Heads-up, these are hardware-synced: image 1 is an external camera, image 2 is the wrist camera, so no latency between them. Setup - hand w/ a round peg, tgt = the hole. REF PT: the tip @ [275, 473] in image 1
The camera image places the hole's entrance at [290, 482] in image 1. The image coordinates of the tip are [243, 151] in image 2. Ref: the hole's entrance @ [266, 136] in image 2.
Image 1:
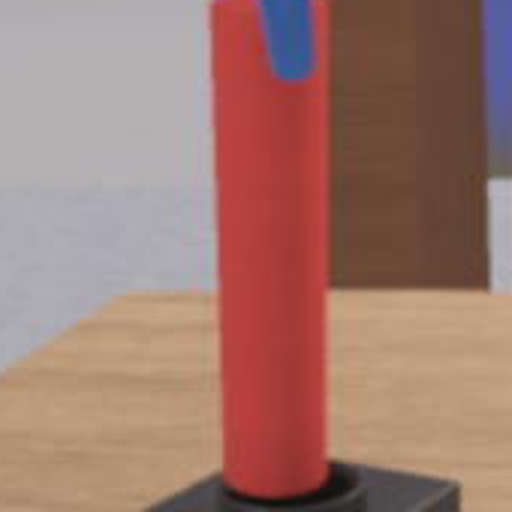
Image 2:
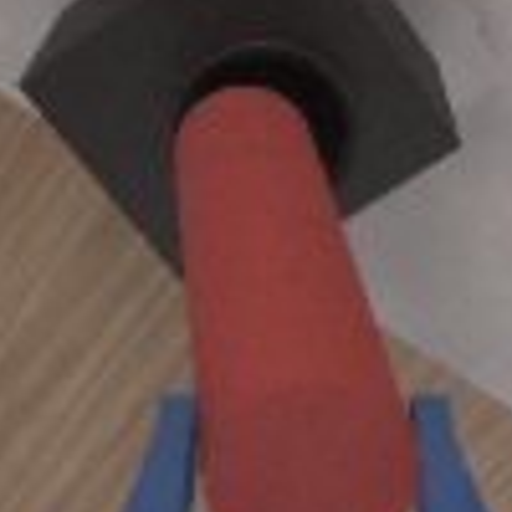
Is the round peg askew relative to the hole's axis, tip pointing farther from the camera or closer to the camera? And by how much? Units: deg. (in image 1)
farther, 5.5°

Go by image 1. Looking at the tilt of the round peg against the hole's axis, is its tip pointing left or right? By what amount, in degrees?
left, 3.0°

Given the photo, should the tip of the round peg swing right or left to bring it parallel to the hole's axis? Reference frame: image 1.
right

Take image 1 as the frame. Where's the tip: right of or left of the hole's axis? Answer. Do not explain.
left

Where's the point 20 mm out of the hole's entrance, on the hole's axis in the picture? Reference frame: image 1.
[285, 409]

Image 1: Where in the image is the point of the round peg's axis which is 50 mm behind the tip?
[272, 292]

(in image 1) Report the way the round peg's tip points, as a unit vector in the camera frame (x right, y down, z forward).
[0.01, 0.92, 0.39]

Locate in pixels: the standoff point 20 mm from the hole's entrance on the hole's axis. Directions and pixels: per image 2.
[263, 172]

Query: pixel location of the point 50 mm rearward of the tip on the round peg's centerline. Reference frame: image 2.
[264, 250]

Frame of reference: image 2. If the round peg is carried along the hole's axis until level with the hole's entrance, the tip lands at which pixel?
[243, 148]

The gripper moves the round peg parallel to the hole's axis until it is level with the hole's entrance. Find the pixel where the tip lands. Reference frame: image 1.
[275, 478]
